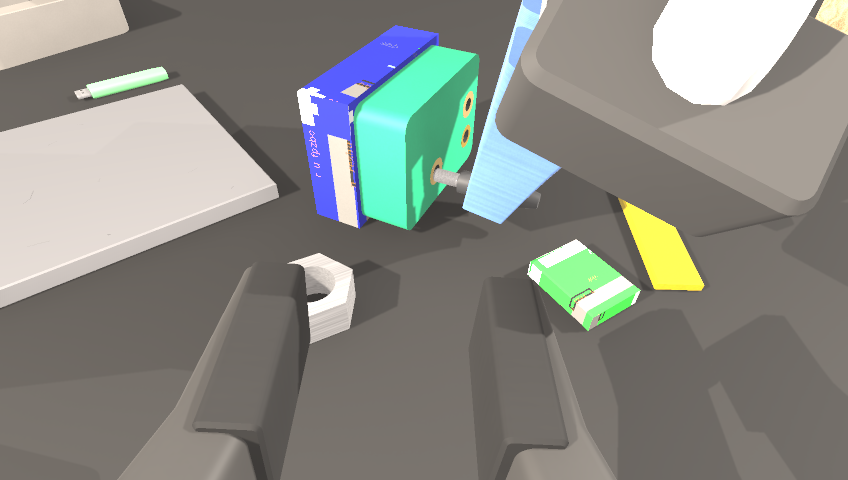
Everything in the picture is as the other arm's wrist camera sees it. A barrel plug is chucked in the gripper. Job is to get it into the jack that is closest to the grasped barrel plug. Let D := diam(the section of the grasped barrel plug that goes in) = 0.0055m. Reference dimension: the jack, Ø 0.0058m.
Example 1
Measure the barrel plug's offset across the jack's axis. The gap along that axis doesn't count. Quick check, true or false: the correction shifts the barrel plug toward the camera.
False
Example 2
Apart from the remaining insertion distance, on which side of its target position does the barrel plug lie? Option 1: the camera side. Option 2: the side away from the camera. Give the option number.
1
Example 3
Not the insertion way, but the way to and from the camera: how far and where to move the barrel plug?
4.2 mm farther from the camera
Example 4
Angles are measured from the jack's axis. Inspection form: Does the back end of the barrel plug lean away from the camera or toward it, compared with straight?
The back end leans 4° away from the camera.
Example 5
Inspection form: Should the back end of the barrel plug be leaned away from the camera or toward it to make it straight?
The back end should be leaned 4° toward the camera.
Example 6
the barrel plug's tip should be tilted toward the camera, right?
no
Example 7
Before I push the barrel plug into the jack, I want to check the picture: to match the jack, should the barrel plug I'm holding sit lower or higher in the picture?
higher
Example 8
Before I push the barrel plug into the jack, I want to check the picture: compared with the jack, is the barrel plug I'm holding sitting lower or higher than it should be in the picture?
lower
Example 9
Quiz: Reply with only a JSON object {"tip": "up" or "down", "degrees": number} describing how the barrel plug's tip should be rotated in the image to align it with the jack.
{"tip": "up", "degrees": 2}
